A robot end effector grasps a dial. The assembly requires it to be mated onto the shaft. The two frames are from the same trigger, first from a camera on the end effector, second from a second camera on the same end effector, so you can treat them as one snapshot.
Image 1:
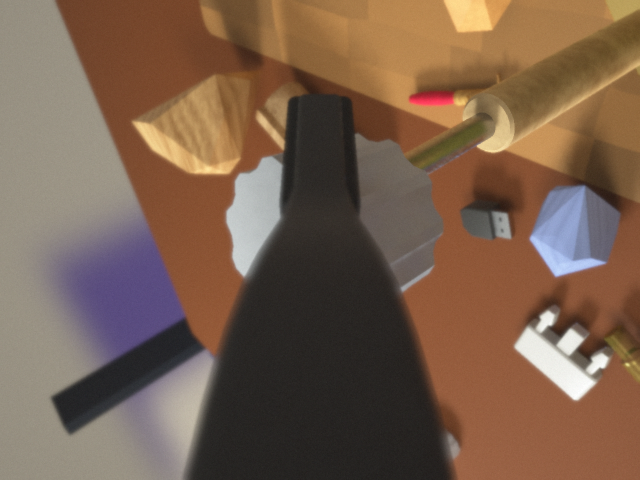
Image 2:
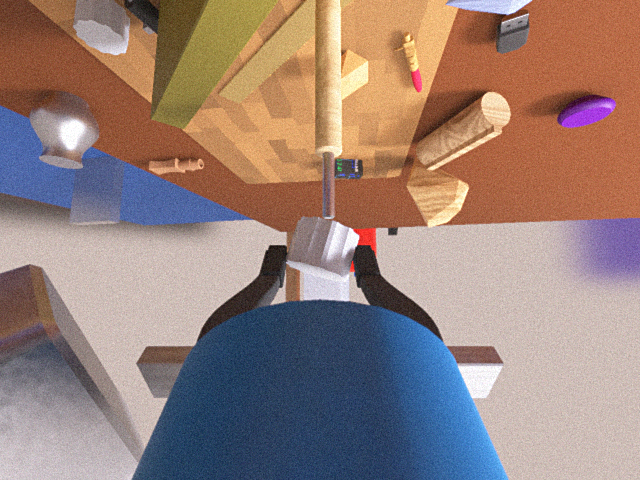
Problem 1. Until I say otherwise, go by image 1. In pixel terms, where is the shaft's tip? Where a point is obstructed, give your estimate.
[376, 187]

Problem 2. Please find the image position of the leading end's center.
[369, 216]

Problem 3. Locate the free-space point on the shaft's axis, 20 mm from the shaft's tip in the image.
[284, 239]

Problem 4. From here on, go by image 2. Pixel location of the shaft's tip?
[328, 217]

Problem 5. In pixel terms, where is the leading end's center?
[328, 229]

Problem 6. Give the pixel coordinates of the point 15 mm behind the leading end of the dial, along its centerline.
[318, 262]

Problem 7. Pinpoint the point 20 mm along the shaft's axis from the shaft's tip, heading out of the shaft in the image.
[328, 262]

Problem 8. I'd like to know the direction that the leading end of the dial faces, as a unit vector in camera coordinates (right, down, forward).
[0.29, -0.93, 0.25]

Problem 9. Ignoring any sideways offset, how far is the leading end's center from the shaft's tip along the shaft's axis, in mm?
6.2 mm

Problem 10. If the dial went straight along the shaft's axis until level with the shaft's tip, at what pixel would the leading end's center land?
[328, 215]

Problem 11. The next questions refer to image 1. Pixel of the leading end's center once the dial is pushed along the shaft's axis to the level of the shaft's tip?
[396, 199]

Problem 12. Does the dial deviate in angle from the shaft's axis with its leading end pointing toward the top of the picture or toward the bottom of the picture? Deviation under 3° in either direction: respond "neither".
Down

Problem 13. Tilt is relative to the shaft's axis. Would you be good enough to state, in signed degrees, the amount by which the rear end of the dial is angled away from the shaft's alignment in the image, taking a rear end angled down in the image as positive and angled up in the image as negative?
-5°

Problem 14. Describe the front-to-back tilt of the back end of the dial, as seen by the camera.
Leaning toward the camera

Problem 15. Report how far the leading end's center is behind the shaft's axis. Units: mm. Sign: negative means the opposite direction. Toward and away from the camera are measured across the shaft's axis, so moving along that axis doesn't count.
-3.1

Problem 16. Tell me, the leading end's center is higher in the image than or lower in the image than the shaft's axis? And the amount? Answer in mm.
Lower, 3.6 mm

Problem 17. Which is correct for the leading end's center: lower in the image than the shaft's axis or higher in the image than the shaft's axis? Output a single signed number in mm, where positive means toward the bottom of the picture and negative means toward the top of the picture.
3.6
